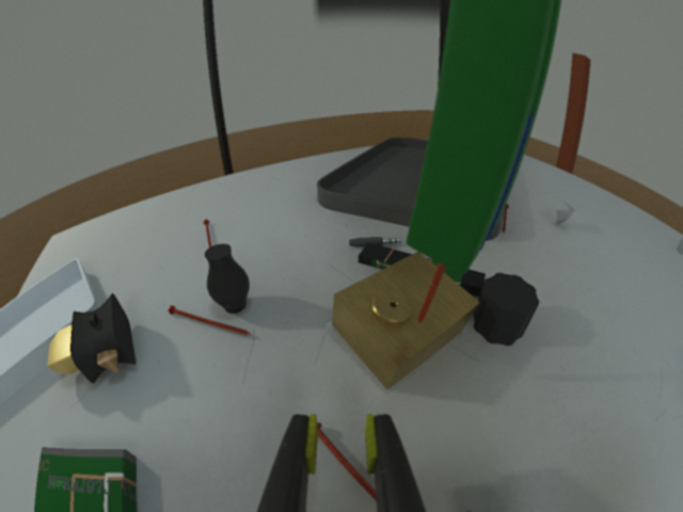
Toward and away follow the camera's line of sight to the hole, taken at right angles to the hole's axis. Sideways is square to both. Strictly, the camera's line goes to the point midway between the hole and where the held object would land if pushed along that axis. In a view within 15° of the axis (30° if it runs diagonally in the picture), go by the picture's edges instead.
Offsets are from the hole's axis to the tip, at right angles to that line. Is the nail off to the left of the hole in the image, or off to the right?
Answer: It's off to the right.
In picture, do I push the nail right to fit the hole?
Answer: No
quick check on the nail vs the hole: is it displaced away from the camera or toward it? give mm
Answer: toward the camera, 7.7 mm
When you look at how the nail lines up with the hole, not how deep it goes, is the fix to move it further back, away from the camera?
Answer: Yes
